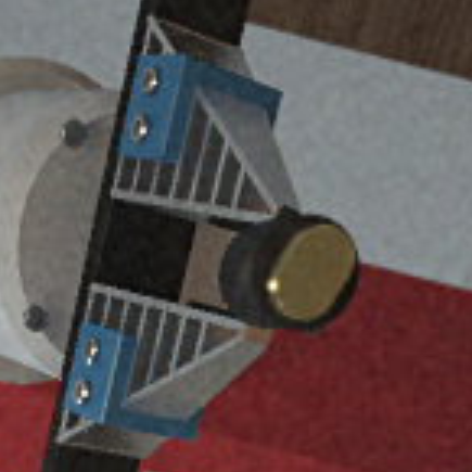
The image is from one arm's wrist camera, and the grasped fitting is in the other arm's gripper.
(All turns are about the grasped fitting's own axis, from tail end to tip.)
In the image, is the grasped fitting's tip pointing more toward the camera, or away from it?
toward

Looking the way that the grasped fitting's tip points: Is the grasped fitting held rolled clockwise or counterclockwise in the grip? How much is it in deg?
counterclockwise, 18°
